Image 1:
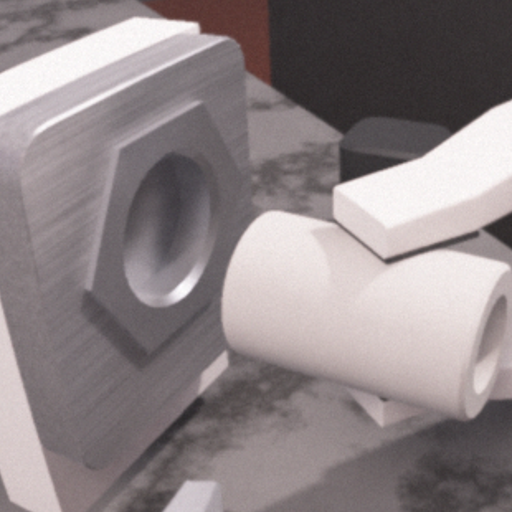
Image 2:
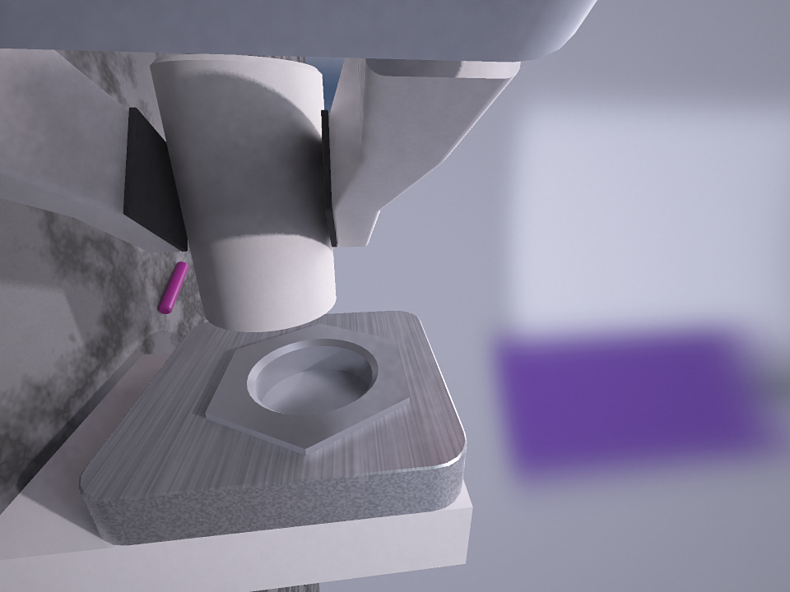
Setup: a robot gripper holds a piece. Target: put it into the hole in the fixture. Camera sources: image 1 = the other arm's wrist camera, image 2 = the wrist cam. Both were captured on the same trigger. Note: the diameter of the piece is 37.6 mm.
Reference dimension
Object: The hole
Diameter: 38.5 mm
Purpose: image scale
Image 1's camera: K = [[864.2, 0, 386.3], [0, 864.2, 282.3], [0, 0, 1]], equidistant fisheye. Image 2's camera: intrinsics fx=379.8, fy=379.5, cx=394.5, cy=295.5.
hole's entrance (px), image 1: (174, 228)
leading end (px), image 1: (262, 283)
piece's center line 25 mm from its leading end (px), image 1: (350, 307)
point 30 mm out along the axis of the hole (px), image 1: (272, 252)
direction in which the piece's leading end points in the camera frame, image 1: [-0.91, -0.23, 0.34]
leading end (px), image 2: (273, 301)
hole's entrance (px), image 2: (314, 371)
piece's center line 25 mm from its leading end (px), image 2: (261, 218)
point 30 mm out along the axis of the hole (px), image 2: (306, 287)
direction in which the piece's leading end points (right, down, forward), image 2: [-0.01, 0.91, 0.40]
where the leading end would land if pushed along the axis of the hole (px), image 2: (282, 374)
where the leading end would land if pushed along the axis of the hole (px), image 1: (179, 261)

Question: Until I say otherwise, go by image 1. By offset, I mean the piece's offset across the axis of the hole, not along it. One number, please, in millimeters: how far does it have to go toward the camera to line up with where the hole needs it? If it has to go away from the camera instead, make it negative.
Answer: +6.3 mm

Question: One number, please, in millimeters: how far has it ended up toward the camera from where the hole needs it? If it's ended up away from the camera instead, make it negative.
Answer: -6.3 mm
